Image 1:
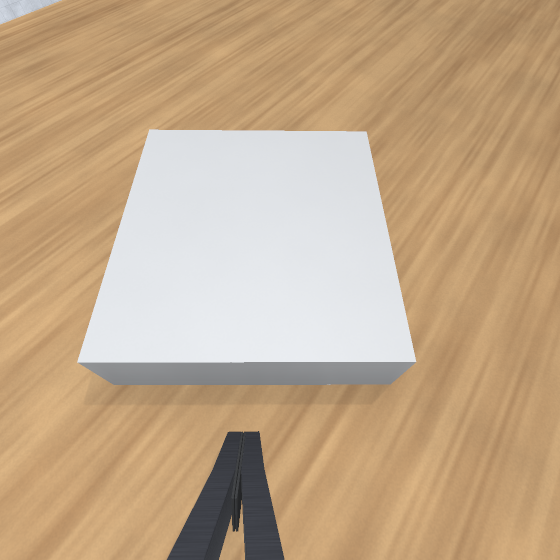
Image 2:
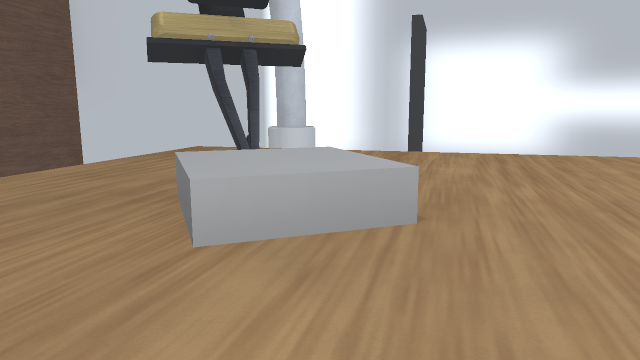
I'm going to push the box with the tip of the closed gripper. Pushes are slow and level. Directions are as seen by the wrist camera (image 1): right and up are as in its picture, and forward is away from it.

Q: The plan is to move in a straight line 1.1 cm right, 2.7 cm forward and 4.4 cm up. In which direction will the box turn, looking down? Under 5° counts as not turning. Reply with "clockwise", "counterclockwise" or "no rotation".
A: counterclockwise

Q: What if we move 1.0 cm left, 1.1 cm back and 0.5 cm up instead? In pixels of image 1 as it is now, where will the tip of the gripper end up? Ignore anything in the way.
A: (206, 447)
